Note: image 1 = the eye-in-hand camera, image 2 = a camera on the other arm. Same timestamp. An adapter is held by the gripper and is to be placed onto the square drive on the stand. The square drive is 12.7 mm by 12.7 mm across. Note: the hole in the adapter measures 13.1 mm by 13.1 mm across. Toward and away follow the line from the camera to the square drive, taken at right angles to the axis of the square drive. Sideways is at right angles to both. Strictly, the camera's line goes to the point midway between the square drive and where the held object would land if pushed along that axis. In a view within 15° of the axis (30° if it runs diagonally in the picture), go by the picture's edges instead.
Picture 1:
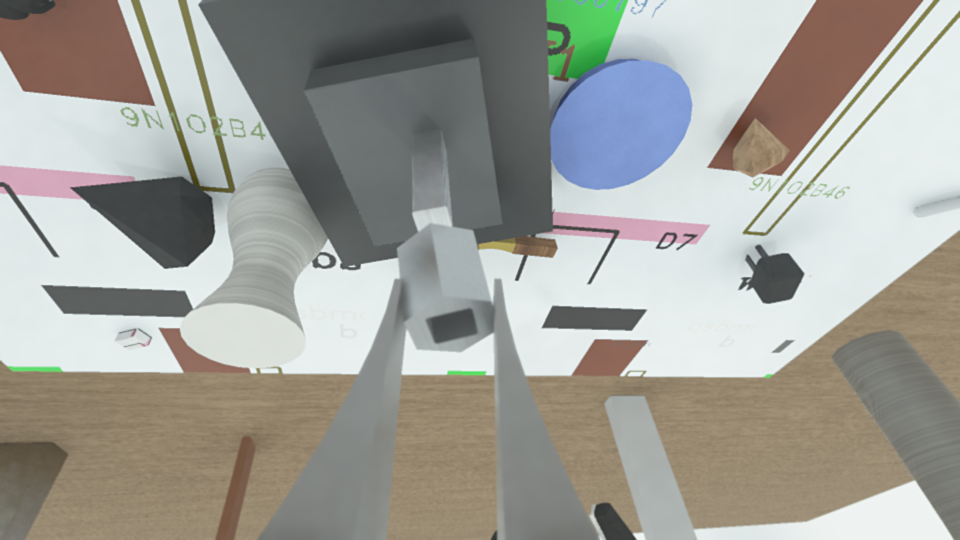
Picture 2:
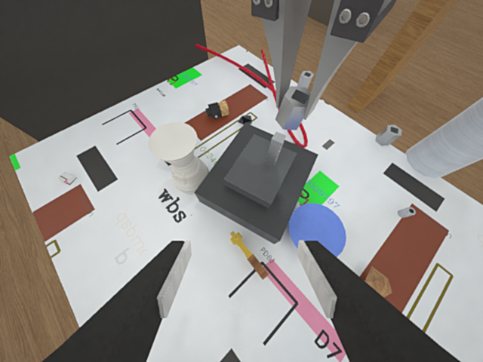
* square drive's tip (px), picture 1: [433, 222]
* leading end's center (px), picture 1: [439, 253]
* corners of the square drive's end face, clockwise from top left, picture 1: [411, 212], [446, 206], [453, 231], [420, 237]
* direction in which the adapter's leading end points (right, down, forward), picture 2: [-0.10, 0.38, 0.92]
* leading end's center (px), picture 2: [288, 120]
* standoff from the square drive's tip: 22.0 mm
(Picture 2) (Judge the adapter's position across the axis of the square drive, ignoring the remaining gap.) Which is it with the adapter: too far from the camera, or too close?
Too far from the camera, 4.9 mm.
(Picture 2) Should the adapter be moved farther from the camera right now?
No
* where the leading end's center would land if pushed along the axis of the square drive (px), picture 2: [283, 135]
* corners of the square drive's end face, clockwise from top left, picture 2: [276, 131], [286, 135], [281, 143], [271, 138]
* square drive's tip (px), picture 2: [278, 137]
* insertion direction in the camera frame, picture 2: [-0.02, 0.43, 0.90]
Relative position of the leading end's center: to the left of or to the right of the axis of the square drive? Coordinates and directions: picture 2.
right
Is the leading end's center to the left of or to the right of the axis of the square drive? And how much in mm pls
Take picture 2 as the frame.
right, 3.6 mm
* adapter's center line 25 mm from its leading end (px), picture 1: [450, 314]
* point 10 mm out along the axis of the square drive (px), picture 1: [433, 241]
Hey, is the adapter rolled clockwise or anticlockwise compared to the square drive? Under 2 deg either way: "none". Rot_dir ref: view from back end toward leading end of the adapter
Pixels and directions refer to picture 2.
none
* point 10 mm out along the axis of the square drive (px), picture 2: [281, 131]
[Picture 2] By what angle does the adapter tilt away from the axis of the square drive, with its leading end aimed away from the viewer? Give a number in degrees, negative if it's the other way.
1
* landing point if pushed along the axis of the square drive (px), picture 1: [437, 209]
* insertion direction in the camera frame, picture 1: [-0.09, -0.74, 0.67]
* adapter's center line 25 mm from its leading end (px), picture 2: [298, 100]
